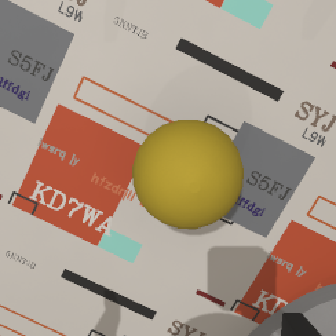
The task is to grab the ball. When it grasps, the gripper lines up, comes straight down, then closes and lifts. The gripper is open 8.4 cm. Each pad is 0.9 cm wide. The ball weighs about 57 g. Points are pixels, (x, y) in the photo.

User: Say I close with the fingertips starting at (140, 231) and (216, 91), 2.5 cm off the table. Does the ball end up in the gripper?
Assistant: Yes.
